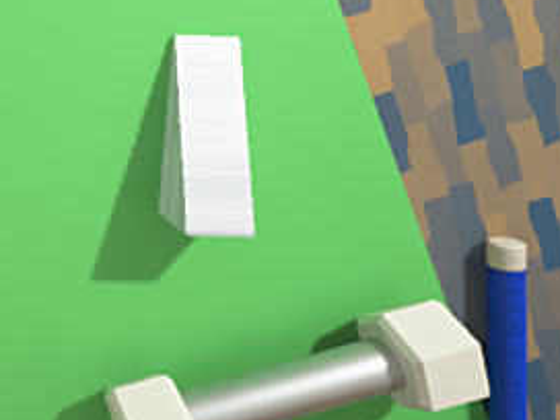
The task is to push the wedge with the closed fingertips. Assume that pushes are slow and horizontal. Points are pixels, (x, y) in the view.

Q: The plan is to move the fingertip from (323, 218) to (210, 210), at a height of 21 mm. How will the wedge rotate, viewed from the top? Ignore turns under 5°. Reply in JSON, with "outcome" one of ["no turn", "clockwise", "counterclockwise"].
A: {"outcome": "clockwise"}
